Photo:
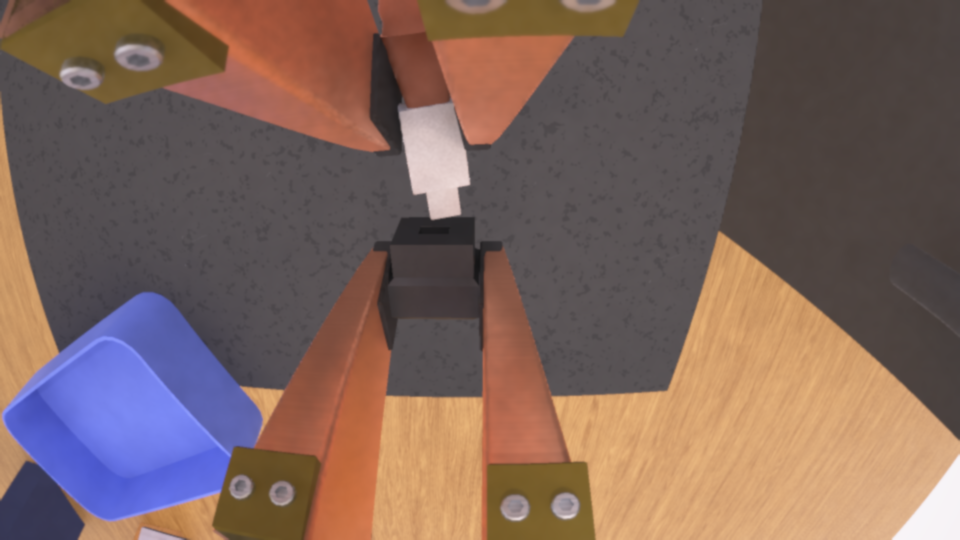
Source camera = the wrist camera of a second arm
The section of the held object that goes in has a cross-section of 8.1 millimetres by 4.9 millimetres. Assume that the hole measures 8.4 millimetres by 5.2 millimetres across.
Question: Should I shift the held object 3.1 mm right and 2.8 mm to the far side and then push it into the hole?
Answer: Not yet. That move goes the wrong way. Tilt the held object's rear end 6° right and 7° to the far side, pivoting on its tip. Roll it 11° clockwise, as seen from its rear end. Shift the held object 3.1 mm left and 2.8 mm to the far side. Then push it straight in.
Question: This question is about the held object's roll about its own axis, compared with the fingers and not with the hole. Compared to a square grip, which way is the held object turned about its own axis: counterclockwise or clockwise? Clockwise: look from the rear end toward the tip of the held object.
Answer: counterclockwise
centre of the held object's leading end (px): [445, 213]
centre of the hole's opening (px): [434, 230]
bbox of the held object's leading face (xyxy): [430, 206, 460, 219]
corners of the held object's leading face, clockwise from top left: [430, 211], [457, 206], [460, 214], [431, 219]
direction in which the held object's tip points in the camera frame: [0.09, 0.81, 0.58]
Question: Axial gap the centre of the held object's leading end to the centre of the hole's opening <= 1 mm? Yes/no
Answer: no
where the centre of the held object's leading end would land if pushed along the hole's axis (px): [445, 233]
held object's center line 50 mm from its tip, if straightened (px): [439, 23]
